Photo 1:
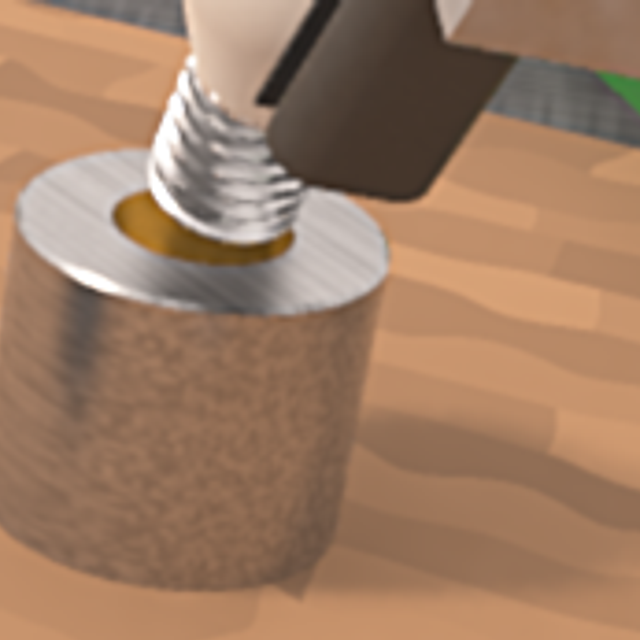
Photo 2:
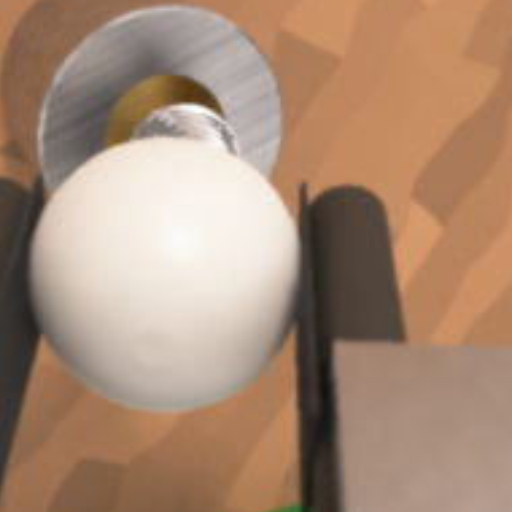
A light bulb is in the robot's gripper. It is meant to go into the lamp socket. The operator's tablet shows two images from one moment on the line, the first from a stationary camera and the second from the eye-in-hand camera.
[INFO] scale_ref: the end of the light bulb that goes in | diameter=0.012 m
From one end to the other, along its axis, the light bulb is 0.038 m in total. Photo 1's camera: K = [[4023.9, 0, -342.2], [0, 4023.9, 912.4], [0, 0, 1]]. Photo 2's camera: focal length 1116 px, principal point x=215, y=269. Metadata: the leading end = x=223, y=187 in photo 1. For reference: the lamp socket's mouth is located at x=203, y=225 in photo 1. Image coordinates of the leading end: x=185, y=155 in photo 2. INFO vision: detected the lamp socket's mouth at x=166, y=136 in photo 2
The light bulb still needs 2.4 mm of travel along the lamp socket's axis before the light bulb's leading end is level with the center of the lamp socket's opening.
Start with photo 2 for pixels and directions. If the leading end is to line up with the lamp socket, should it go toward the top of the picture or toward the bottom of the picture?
Up
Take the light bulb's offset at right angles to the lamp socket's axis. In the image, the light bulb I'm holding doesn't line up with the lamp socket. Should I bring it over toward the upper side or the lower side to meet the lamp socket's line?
upper
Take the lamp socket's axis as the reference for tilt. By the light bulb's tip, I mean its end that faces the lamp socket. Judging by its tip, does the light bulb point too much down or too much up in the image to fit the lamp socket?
up
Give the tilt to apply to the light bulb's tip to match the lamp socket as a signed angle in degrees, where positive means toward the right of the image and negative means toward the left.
-22.0°
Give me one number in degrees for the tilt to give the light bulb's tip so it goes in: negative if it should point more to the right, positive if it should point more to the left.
+22.0°
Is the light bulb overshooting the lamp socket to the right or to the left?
right
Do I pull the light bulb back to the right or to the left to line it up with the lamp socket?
left
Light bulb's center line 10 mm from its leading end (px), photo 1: x=266, y=89
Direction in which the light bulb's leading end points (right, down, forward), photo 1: [-0.19, 0.55, 0.82]
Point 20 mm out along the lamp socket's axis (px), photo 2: x=233, y=200
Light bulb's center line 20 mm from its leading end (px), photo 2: x=171, y=241
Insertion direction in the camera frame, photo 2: [-0.34, -0.39, 0.85]
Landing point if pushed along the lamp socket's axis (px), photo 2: x=178, y=148
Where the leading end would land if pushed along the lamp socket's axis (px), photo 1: x=217, y=218
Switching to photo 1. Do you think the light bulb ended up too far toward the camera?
No
